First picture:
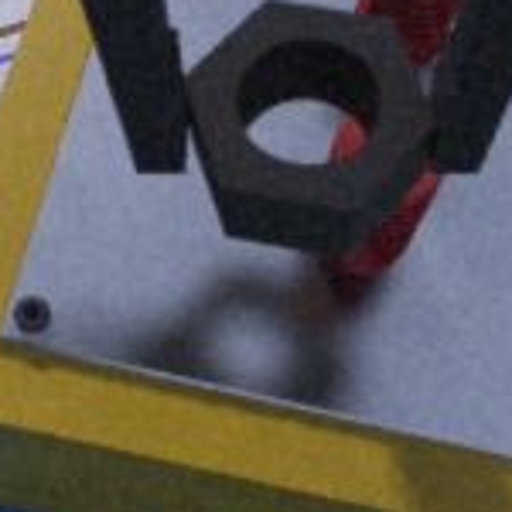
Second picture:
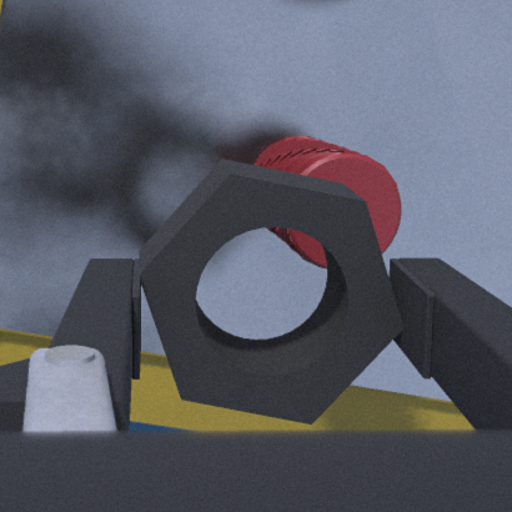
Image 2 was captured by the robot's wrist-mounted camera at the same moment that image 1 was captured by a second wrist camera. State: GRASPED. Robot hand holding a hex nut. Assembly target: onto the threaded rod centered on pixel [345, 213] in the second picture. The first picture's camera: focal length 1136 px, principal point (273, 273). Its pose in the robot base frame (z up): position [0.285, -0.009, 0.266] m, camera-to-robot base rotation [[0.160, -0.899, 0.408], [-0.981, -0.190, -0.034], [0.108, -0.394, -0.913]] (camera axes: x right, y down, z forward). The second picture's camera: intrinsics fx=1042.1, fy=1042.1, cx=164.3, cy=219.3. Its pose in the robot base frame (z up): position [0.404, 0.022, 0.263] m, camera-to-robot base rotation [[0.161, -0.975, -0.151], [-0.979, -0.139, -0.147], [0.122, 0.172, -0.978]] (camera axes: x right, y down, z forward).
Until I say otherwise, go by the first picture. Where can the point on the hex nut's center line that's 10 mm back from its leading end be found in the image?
(307, 124)

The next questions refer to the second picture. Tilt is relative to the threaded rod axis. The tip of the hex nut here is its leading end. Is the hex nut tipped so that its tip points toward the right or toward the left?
Its tip points toward the right.

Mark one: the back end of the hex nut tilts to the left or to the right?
left

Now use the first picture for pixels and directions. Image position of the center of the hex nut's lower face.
(305, 157)

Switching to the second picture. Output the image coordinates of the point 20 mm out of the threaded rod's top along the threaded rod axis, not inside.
(386, 237)

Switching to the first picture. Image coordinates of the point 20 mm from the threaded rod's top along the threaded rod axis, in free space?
(418, 85)

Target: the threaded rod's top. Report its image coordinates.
(391, 150)

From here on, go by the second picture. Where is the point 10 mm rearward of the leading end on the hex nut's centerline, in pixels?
(266, 289)

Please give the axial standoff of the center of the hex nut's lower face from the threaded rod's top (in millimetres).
9

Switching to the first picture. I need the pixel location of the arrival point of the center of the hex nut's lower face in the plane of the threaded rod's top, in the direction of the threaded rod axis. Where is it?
(298, 184)

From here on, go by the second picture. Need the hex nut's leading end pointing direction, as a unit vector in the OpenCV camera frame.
[-0.01, -0.18, 0.98]

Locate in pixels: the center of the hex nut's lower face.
(259, 273)

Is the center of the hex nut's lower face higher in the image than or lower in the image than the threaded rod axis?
lower

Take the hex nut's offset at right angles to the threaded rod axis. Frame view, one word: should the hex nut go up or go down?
up

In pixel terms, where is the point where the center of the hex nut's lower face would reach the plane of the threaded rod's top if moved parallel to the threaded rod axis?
(247, 260)
